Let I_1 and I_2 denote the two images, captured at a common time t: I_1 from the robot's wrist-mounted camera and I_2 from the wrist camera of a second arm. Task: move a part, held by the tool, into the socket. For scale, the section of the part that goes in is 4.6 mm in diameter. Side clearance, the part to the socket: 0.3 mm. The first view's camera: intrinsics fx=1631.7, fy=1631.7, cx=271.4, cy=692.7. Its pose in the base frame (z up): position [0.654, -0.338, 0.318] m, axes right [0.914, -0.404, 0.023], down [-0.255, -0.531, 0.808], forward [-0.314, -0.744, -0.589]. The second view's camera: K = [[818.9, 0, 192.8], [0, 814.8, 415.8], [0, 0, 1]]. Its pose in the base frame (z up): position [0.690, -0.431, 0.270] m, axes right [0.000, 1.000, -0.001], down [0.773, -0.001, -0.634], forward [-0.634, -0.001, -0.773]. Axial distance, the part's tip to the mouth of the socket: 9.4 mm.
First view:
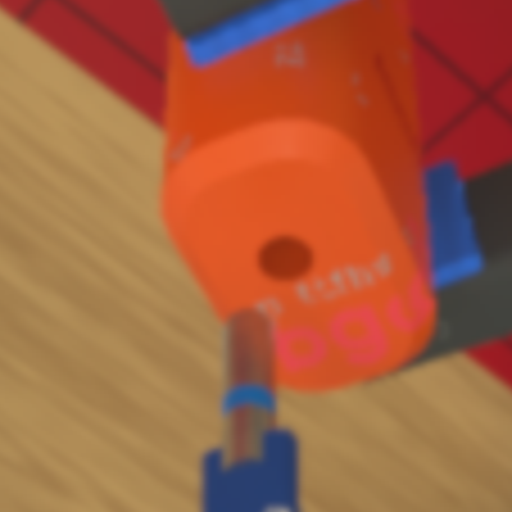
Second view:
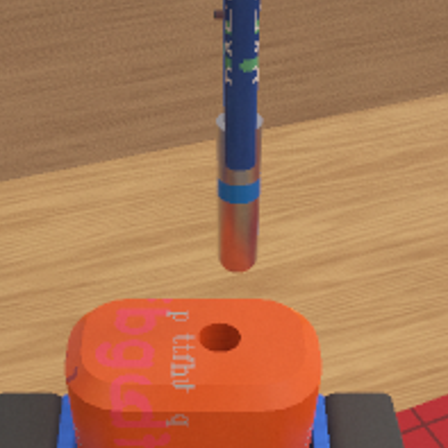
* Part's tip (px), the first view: (248, 323)
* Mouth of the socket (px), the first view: (285, 259)
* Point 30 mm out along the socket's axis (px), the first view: (287, 504)
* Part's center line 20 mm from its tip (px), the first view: (250, 498)
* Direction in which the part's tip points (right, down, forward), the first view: [-0.02, -0.83, 0.56]
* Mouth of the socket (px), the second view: (219, 337)
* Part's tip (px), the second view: (237, 262)
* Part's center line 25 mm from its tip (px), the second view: (240, 49)
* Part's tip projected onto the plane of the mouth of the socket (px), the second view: (234, 322)
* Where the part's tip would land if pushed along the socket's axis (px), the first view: (249, 253)

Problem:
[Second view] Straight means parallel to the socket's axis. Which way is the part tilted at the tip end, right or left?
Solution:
Right

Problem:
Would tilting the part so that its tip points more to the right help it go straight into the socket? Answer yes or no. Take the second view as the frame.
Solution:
no

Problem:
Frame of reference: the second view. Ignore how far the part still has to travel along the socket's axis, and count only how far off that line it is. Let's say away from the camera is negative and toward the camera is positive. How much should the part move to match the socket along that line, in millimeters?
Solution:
+2.8 mm

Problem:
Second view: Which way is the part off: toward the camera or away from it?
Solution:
Away from the camera, 2.8 mm.

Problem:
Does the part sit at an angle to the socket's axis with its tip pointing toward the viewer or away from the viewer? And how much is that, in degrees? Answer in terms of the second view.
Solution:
0 deg
